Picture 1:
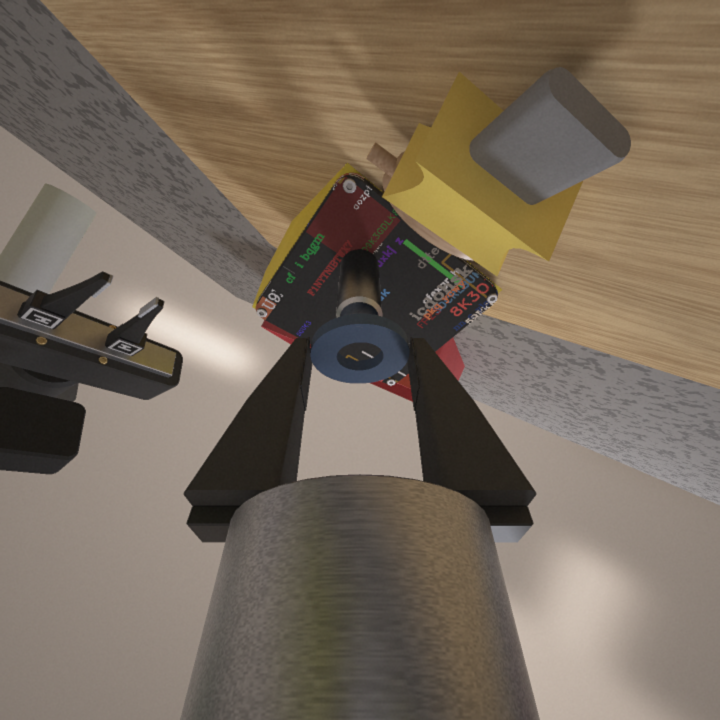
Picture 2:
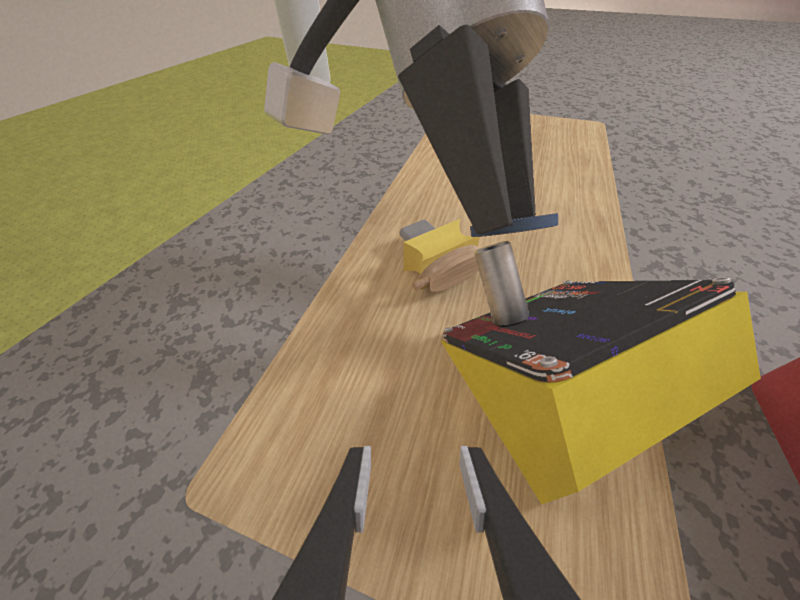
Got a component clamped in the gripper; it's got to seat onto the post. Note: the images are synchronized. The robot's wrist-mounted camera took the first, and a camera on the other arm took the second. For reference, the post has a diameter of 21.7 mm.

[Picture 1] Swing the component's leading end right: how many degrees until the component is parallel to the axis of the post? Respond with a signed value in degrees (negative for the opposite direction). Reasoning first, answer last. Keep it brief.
Leading end at (359, 346)
10 mm back along its center line: (360, 363)
If it were straight, that would be at (359, 361)
The difference has a component of 0.7 px right
At about 2.15 px/mm, that's 0.7 / 2.15 = 0.3 mm
Its tail end leans asin(0.3 / 10) = 2° that way, so its leading end points left
Answer: 2

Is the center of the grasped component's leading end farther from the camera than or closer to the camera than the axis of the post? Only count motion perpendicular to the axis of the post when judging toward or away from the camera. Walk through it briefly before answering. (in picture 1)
Picture 1: leading end at (359, 346), post at (359, 318)
Picture 2: leading end at (512, 231), post at (491, 245)
Let g be the gap along the axis, d the offset away from picture 1's camera, and s the offset to the right in picture 1
s ≈ 0.2 mm
In picture 1 it looks 13.7 mm out along the axis: 0.61 g + 0.8 d = 13.7
In picture 2 it looks 4.2 mm out along the axis: 1.0 g - 0.02 d + 0.05 s = 4.2
Solving: g = 4.5 mm, d = 13.7 mm
Answer: farther

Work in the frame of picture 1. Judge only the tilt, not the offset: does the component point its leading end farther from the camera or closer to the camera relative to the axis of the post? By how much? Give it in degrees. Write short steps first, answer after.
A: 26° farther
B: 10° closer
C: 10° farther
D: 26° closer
Leading end at (359, 346)
10 mm back along its center line: (360, 363)
If it were straight, that would be at (359, 361)
The difference has a component of 2.6 px farther from the camera
At about 1.54 px/mm, that's 2.6 / 1.54 = 1.7 mm
Its tail end leans asin(1.7 / 10) = 10° that way, so its leading end points closer to the camera
Answer: B

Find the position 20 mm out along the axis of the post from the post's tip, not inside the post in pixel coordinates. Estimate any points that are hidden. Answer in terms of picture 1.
(359, 346)

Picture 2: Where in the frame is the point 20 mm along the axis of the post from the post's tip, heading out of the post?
(482, 212)

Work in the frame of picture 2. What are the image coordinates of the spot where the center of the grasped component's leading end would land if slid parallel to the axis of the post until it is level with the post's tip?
(514, 238)

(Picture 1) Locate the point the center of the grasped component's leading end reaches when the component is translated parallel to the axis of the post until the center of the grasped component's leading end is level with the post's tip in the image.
(359, 340)

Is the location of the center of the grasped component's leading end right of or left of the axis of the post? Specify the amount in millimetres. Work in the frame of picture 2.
right, 13.2 mm
